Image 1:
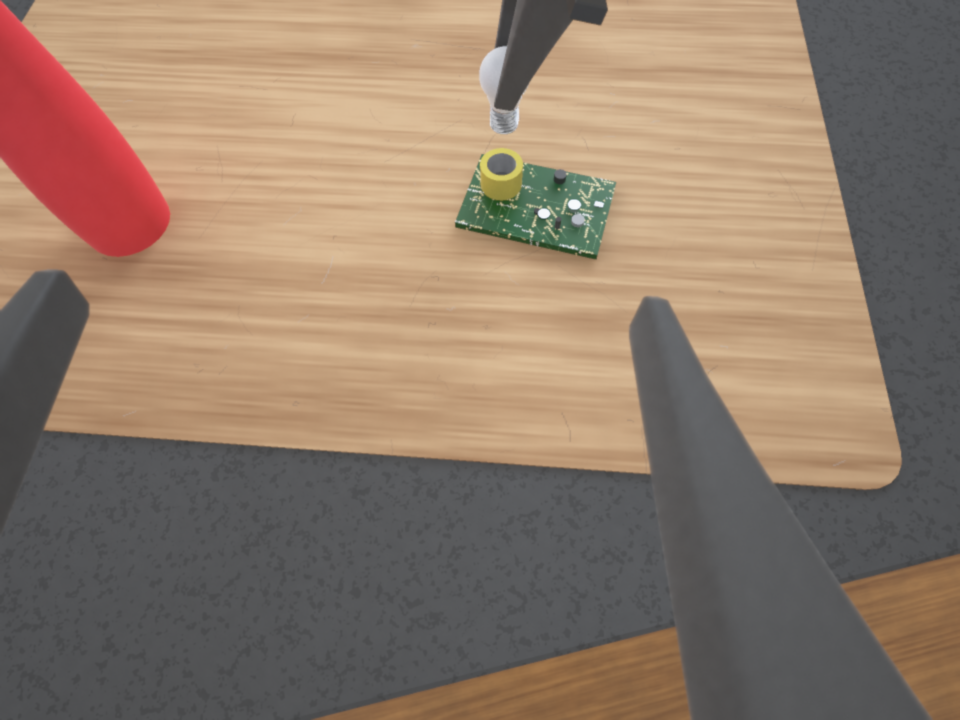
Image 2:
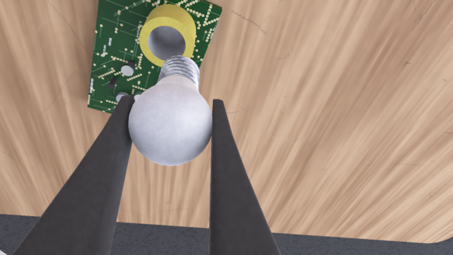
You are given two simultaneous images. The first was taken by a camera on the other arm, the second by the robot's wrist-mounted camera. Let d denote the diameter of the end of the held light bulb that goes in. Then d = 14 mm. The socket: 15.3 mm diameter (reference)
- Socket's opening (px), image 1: (501, 164)
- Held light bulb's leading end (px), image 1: (504, 125)
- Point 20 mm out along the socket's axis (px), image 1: (502, 134)
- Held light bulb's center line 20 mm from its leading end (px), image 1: (504, 91)
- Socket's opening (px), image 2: (166, 44)
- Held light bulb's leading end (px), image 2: (180, 71)
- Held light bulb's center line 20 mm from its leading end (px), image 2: (175, 105)
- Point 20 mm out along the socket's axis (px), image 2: (159, 68)
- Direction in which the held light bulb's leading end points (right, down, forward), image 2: [-0.03, -0.66, 0.75]
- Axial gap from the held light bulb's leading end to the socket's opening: 19.0 mm
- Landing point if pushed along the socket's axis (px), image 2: (185, 48)
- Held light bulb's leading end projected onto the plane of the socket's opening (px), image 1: (503, 153)
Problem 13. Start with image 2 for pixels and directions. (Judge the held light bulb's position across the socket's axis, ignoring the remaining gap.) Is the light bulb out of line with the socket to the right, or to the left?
right
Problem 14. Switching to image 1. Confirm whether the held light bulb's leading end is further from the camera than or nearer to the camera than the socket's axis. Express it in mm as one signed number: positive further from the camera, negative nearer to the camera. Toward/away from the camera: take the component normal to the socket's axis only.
7.4
